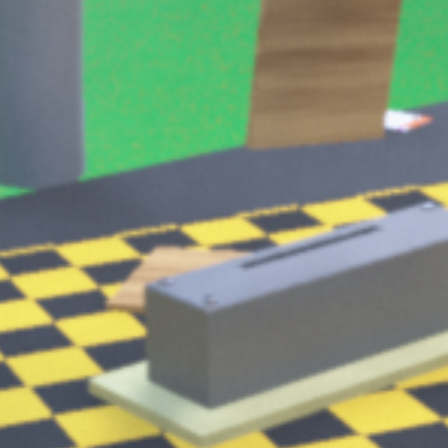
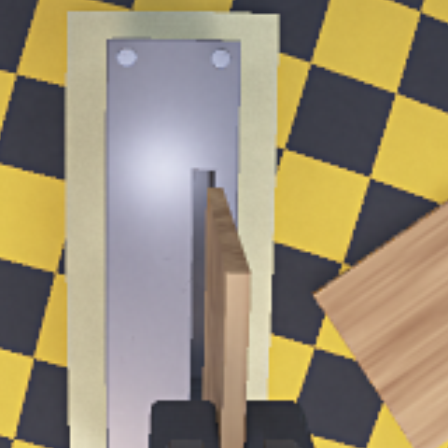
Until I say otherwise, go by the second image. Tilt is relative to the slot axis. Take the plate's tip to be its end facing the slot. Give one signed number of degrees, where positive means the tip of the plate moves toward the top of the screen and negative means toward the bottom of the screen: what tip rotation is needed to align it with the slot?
-8
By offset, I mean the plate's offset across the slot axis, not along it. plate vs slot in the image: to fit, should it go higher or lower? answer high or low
high
